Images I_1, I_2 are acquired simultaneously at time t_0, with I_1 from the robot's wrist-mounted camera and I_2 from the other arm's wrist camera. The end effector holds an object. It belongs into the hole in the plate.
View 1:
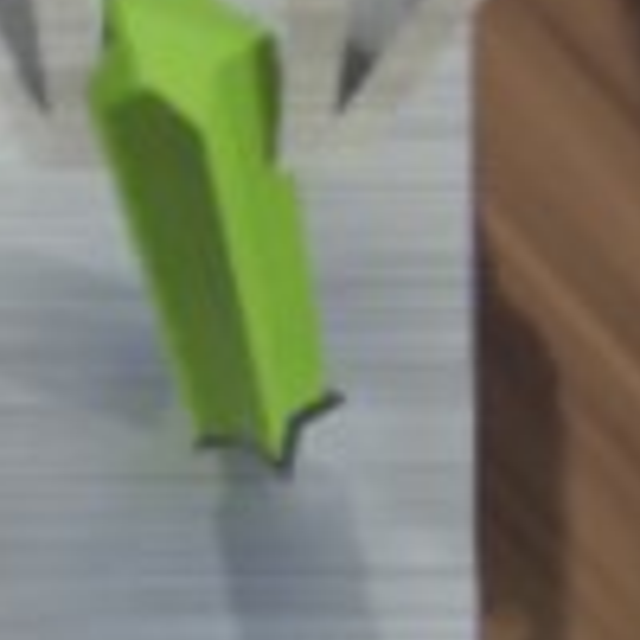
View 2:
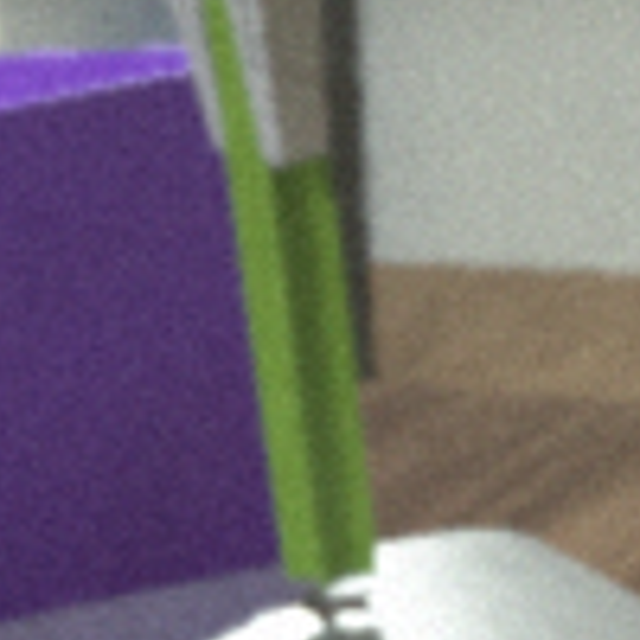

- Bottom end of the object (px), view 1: (254, 394)
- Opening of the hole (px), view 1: (261, 399)
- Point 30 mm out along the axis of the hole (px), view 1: (273, 314)
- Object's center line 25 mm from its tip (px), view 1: (227, 281)
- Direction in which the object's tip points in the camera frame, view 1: [0.09, 0.18, 0.98]
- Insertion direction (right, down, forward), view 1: [0.00, 0.07, 1.00]
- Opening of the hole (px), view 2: (333, 604)
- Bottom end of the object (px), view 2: (336, 569)
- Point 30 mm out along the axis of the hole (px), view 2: (316, 332)
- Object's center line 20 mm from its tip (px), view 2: (313, 396)
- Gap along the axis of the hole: 4.1 mm
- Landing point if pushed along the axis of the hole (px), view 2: (338, 605)
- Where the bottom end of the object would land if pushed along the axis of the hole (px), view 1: (253, 404)
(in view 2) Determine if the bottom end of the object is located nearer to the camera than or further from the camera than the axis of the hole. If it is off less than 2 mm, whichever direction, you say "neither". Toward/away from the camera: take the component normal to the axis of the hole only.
neither
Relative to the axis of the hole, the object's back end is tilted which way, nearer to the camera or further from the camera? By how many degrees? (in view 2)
7 degrees nearer
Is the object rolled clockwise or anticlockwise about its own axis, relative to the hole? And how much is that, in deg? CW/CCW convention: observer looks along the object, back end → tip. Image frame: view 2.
0 degrees
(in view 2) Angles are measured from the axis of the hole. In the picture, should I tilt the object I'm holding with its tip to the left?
Yes
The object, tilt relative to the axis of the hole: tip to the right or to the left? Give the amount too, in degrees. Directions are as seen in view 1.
5 degrees right
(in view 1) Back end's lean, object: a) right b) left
b
